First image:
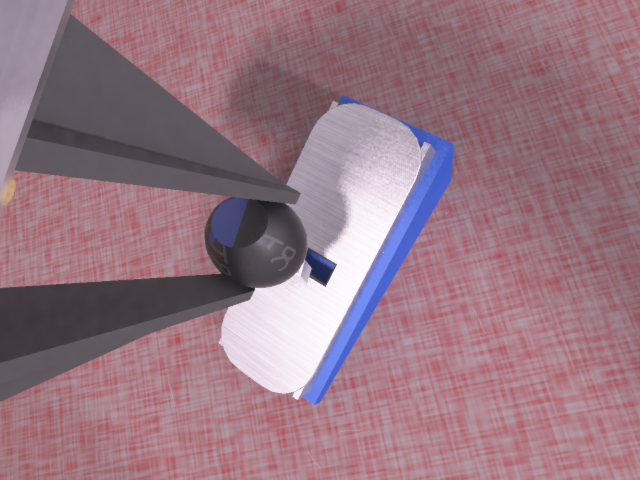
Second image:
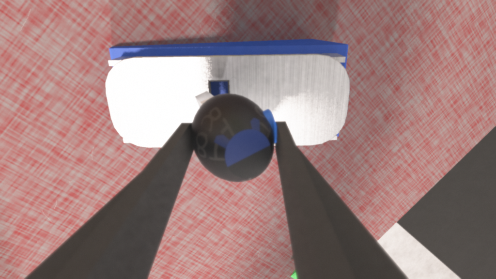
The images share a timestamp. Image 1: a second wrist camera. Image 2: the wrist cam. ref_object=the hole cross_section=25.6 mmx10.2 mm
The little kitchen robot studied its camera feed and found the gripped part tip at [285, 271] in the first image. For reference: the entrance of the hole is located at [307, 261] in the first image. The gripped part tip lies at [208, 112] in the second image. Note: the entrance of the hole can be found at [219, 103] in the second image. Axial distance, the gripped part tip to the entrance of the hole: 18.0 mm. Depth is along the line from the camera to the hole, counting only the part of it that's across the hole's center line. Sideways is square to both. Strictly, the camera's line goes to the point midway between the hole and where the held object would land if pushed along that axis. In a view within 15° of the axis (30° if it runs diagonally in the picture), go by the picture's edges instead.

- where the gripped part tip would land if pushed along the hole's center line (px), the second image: [212, 102]

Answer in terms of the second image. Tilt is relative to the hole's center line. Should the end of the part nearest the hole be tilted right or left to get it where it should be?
right

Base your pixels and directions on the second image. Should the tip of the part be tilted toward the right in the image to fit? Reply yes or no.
yes
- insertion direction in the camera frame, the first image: [0.37, 0.00, 0.93]
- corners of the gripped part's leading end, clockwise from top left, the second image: [194, 96], [206, 91], [221, 126], [210, 131]
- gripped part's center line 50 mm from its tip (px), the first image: [247, 231]

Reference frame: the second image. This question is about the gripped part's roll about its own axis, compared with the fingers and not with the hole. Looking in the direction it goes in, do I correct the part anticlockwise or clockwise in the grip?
clockwise

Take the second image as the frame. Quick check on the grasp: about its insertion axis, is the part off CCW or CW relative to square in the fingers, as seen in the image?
CCW

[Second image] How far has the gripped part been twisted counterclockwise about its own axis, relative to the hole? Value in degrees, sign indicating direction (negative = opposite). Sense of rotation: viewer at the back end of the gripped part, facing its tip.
18.4

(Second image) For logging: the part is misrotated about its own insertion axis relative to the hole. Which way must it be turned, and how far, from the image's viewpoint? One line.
clockwise 18.4 degrees
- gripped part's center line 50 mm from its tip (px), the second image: [240, 146]
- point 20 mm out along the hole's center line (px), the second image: [216, 114]

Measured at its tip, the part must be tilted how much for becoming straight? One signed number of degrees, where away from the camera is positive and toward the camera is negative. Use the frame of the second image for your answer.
-9.7°
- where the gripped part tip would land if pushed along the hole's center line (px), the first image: [302, 269]

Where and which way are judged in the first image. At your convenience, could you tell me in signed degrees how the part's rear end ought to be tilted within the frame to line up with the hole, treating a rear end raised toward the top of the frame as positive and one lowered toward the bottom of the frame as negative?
-18.0°

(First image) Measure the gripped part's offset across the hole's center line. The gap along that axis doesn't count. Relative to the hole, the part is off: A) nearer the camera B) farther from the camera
B

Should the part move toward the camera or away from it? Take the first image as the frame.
toward

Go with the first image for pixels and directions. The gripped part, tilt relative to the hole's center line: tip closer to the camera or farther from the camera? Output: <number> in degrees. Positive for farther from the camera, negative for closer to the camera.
12.5
